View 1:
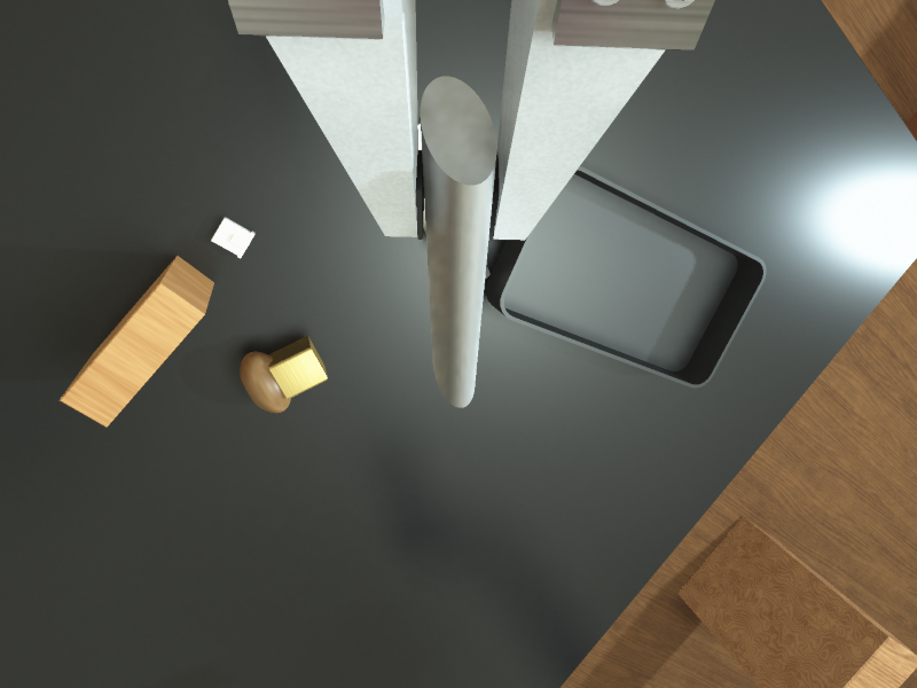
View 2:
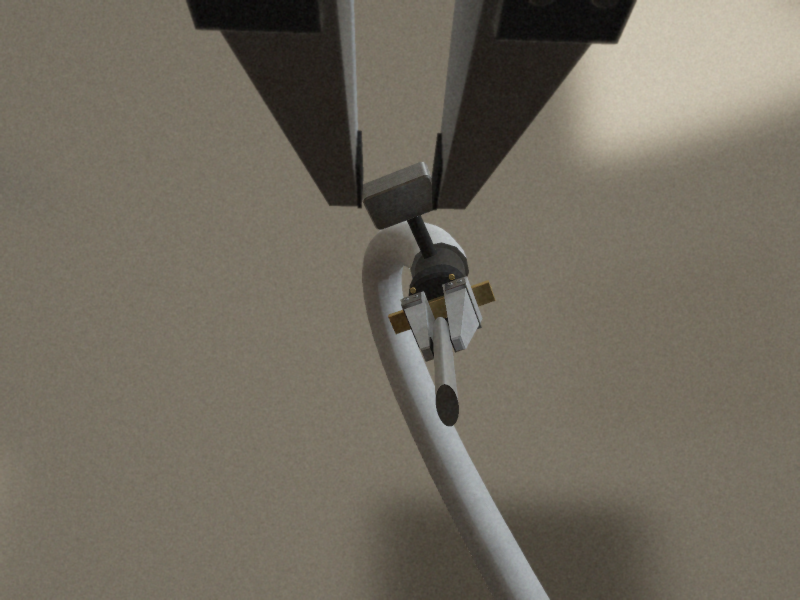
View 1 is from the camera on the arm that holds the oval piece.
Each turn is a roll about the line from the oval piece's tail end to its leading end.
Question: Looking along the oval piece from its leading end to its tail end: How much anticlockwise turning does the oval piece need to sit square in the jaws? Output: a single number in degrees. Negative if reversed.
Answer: +13
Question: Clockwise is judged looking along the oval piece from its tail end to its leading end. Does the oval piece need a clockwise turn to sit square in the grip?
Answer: yes
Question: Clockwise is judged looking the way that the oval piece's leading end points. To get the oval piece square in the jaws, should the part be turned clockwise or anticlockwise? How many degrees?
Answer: 13 degrees clockwise
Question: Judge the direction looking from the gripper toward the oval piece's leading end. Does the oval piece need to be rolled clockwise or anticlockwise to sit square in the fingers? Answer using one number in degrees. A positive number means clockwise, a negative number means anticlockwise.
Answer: +13
